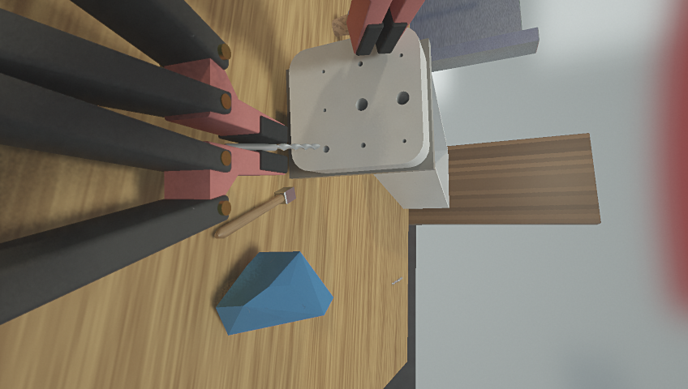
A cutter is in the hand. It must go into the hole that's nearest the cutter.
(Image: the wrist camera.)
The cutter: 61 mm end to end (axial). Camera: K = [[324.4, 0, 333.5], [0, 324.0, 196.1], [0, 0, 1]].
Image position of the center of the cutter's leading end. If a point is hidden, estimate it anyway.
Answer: (317, 146)

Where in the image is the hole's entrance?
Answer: (326, 149)

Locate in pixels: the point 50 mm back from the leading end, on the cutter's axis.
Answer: (246, 147)

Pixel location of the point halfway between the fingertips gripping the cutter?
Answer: (267, 150)

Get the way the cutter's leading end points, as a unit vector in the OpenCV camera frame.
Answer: [0.53, -0.14, 0.83]

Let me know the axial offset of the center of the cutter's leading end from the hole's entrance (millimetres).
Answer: 5.4 mm

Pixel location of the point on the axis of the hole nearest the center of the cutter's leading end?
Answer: (321, 147)

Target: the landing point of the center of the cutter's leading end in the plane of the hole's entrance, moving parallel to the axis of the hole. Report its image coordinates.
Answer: (322, 148)

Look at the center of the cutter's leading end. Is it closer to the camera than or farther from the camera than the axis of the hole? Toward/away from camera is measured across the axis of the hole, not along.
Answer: Farther

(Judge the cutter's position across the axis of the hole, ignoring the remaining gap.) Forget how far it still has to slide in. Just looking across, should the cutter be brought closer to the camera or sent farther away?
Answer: closer

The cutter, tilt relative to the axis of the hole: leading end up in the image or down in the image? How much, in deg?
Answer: Up, 10°

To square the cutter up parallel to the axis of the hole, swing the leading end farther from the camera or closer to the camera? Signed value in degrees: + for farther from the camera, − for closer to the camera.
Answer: 6

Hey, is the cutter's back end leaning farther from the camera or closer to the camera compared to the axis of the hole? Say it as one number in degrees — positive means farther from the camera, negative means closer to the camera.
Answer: 6

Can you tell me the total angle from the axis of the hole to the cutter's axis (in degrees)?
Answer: 12°
